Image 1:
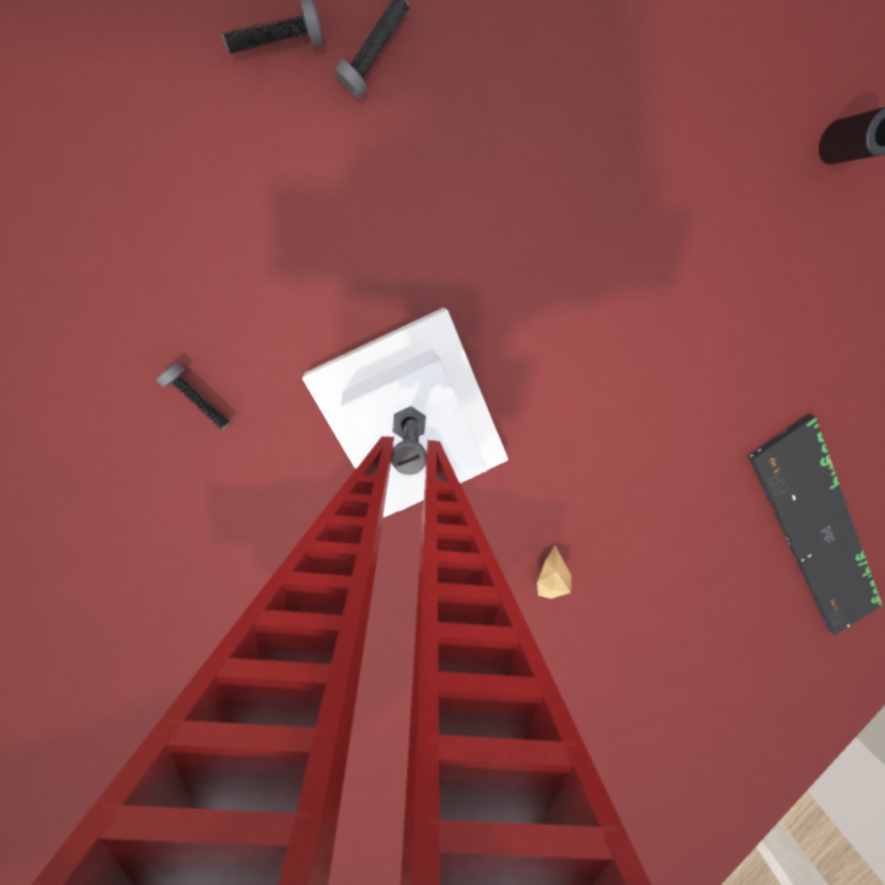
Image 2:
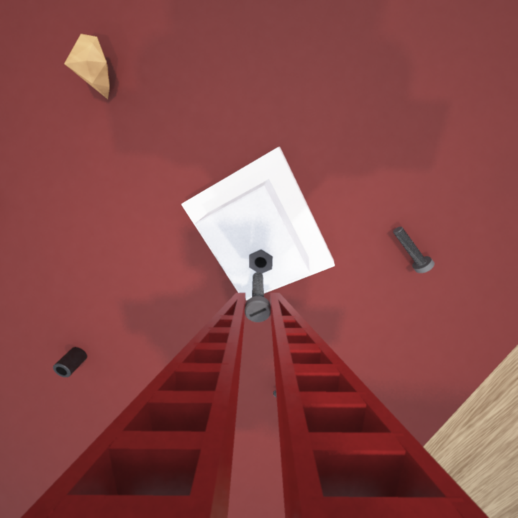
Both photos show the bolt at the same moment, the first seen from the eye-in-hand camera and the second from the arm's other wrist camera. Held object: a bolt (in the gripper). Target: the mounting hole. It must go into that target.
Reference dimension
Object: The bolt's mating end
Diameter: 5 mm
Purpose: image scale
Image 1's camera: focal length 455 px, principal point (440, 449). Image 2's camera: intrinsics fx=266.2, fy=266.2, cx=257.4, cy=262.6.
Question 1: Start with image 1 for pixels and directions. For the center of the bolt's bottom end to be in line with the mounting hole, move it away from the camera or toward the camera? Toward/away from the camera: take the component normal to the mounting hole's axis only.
Away
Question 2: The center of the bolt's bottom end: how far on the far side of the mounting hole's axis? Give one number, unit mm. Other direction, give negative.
-2.5
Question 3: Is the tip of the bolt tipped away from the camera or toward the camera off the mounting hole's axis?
Away
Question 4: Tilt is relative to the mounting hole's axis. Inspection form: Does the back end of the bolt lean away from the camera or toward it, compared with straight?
The back end leans 2.7° toward the camera.
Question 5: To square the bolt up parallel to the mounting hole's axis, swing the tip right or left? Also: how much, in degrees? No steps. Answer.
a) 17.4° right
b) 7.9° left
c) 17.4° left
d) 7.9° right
b
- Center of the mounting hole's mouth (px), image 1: (409, 424)
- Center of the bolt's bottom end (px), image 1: (412, 426)
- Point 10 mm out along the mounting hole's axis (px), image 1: (412, 435)
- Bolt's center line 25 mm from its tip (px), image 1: (408, 458)
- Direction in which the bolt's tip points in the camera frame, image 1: [-0.02, -0.39, 0.92]
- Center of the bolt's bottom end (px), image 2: (258, 276)
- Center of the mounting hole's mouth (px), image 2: (260, 262)
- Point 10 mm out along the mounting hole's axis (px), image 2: (257, 272)
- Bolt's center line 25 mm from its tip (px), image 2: (257, 310)
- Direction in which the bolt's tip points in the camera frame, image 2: [0.00, -0.44, 0.90]
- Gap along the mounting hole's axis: 8.9 mm
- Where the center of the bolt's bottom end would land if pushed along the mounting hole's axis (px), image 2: (260, 267)
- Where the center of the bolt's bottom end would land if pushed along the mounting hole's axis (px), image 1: (409, 417)
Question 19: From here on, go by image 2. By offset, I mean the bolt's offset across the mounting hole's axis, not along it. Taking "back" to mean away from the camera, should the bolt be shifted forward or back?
forward
